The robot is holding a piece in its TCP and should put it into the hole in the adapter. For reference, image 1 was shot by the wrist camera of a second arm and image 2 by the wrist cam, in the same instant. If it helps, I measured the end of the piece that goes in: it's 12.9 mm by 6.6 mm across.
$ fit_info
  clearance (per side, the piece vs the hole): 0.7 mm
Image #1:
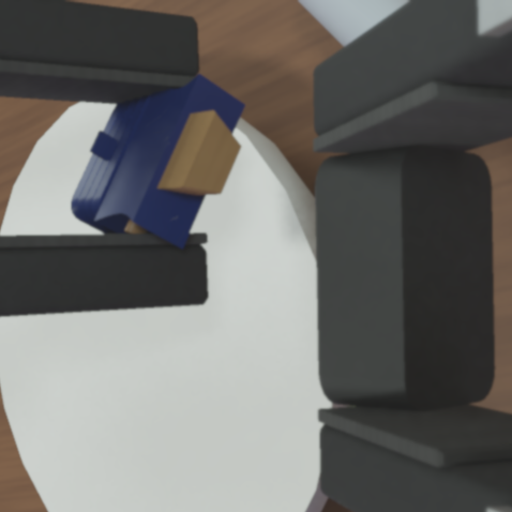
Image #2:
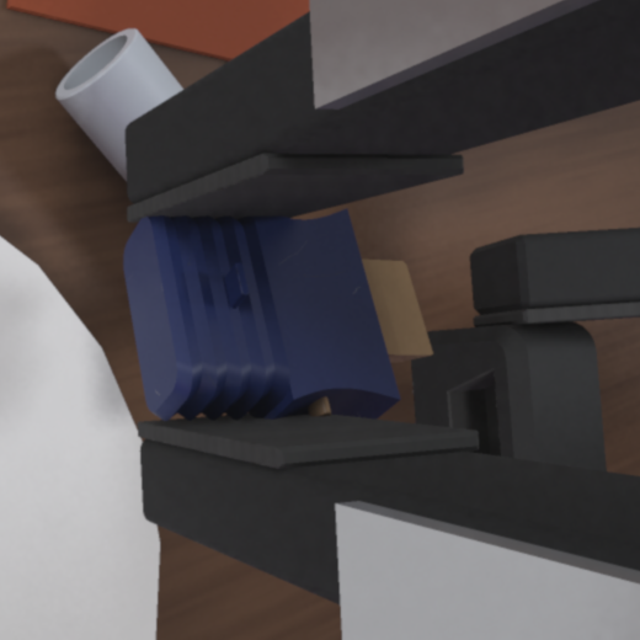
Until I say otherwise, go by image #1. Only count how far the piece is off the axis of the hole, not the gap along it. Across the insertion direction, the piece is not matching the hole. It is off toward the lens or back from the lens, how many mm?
Toward the lens, 5.6 mm.
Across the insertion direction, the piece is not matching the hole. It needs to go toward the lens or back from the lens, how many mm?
Back from the lens, 5.6 mm.
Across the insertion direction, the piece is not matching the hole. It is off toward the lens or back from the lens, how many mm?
Toward the lens, 5.6 mm.
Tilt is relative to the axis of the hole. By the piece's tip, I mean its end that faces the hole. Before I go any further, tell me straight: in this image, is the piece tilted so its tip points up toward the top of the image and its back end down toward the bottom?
No
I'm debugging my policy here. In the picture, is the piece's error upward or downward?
Upward
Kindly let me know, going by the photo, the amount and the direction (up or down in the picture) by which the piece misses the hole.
Up, 15.5 mm
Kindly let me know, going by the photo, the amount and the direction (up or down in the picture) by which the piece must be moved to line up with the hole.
Down, 15.5 mm
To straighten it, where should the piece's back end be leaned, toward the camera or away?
It should be leaned toward the camera.
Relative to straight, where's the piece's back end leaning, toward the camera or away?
It's leaning away from the camera.
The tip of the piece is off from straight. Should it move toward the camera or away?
away
